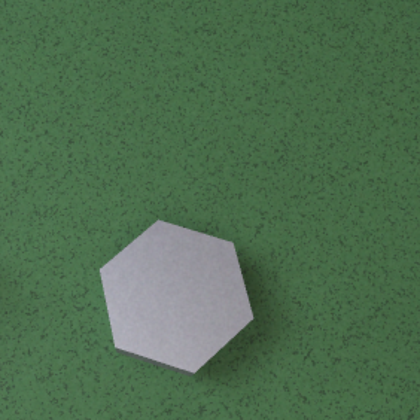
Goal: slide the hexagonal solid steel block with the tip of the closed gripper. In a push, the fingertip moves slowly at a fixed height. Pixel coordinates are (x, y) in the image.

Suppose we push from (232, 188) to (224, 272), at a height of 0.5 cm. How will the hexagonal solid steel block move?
It slides, and turns clockwise by about 10° (seen from above).
